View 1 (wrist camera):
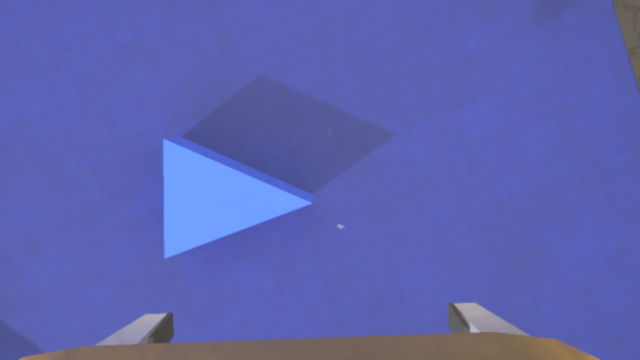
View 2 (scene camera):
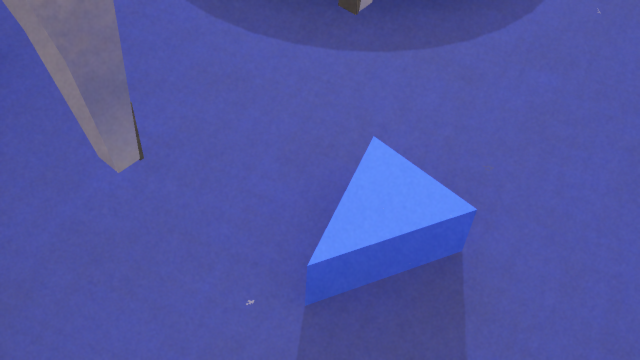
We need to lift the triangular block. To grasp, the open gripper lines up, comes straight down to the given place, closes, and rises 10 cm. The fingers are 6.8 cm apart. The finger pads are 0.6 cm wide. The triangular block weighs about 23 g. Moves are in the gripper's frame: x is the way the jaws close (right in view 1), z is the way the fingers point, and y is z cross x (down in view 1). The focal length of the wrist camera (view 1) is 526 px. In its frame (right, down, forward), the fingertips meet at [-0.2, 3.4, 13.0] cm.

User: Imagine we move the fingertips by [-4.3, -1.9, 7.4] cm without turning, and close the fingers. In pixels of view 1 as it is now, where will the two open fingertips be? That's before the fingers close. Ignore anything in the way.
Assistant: [111, 205] and [288, 199]

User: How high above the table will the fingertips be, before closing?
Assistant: 0.9 cm

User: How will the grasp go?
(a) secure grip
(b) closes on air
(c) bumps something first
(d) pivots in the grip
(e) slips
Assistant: c
